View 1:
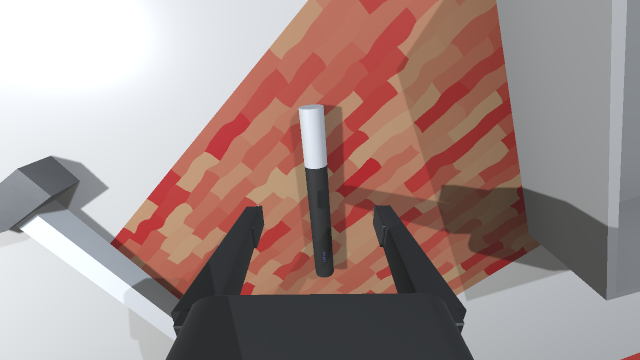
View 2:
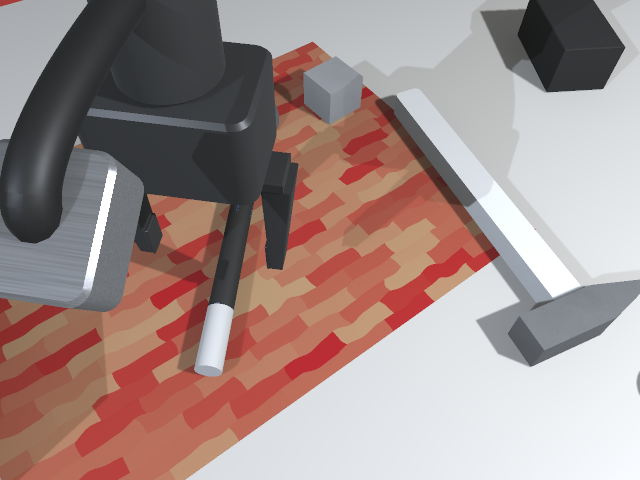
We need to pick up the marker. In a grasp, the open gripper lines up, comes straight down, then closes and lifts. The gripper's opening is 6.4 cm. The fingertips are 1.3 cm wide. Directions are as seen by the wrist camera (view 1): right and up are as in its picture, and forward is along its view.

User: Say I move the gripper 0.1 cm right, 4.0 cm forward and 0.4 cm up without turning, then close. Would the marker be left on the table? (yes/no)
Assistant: yes

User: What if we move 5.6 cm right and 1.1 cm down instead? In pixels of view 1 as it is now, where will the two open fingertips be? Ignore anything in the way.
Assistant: (360, 233) and (470, 232)

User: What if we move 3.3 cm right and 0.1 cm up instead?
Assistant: (319, 213) and (429, 213)

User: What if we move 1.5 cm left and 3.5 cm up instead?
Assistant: (237, 154) and (347, 154)

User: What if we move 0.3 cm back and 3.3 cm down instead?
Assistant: (262, 273) and (374, 272)
